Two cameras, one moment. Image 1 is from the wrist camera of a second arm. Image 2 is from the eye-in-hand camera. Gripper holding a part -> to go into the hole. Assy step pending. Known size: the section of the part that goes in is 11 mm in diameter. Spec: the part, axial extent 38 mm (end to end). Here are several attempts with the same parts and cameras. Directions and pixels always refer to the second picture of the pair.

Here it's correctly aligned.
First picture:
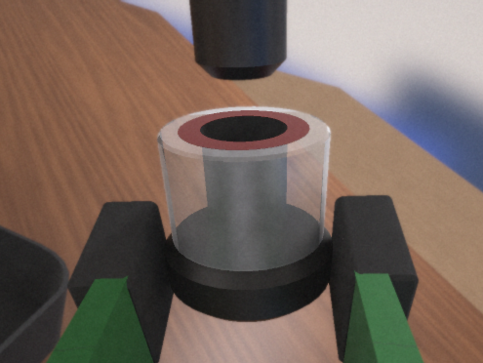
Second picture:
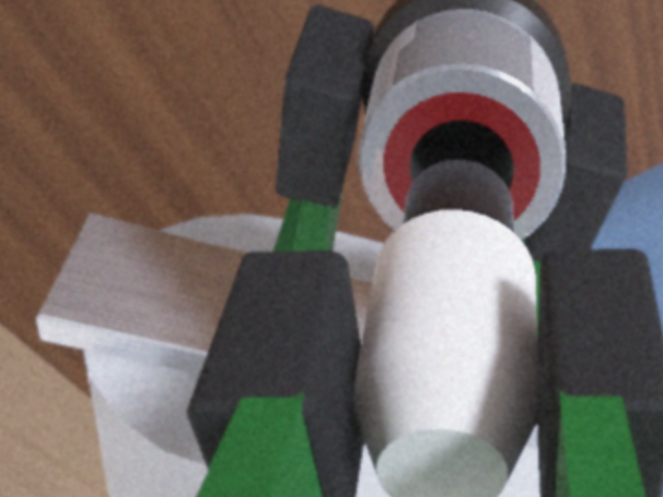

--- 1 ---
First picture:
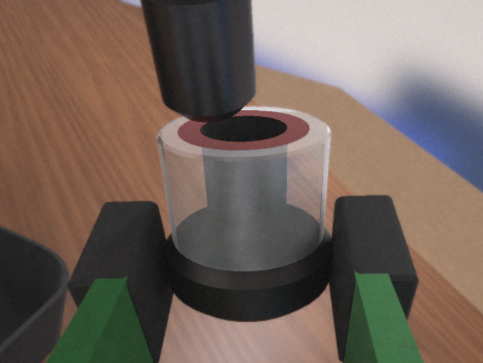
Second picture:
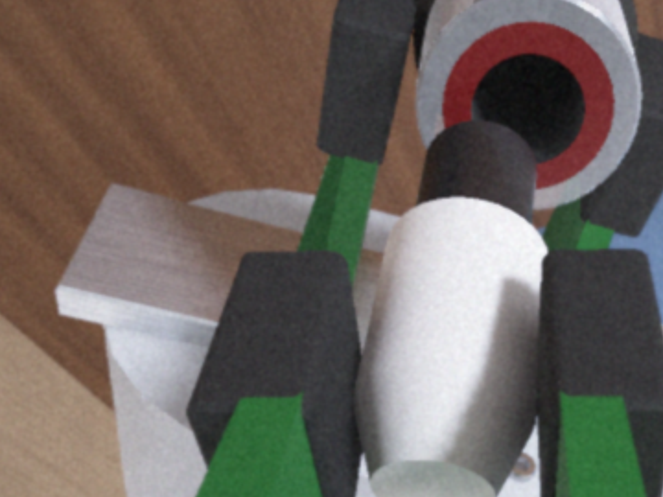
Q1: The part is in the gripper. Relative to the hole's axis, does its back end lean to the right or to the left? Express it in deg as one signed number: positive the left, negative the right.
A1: +5

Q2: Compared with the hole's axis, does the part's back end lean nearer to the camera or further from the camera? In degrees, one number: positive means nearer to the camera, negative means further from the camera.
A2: -13
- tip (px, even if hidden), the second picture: (482, 156)
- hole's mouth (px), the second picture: (528, 111)
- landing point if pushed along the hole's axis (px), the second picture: (483, 138)

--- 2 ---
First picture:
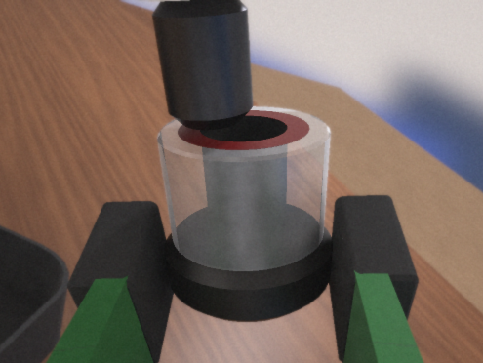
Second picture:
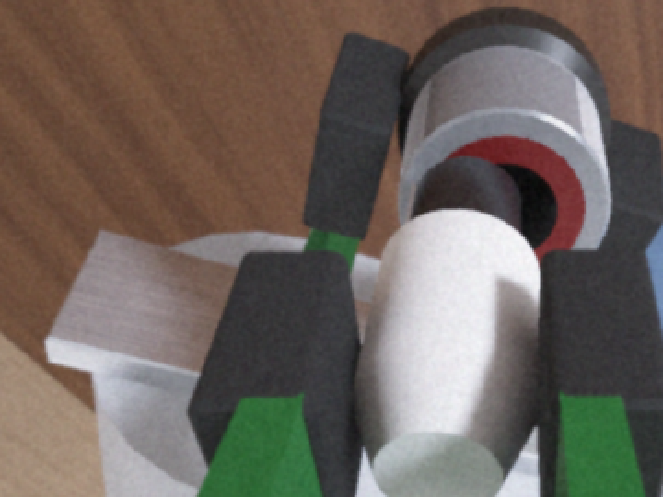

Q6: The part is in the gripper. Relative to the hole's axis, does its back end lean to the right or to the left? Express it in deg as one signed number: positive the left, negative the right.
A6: +2

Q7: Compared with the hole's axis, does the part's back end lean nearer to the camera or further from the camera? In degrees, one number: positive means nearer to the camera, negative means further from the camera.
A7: -1
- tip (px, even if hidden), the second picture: (468, 197)
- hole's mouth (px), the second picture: (504, 212)
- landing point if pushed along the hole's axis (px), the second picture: (468, 193)
